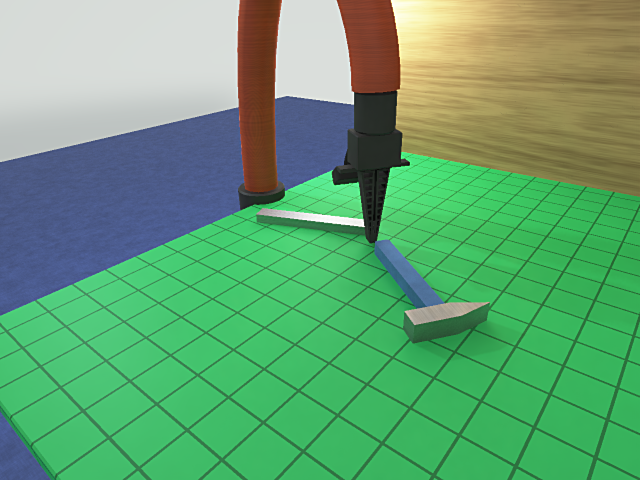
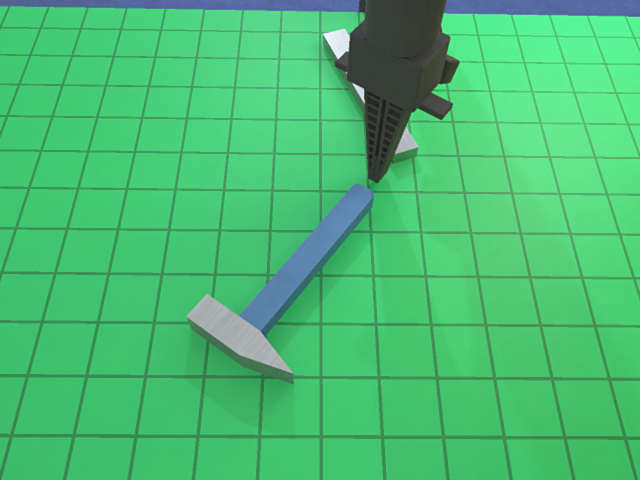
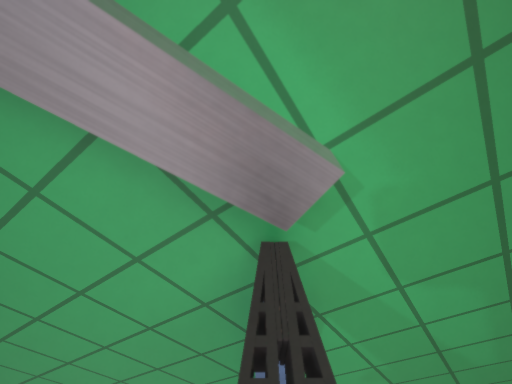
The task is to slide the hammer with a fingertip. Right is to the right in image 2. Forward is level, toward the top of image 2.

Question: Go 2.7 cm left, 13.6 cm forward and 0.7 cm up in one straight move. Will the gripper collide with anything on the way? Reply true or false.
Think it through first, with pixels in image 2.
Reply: Path of the gripper's tip: (377, 175) to (347, 74)
Height above the table: 0.4 cm to 1.1 cm
After 6.2 cm, a finger hits the steel bar at (374, 119).
Answer: true
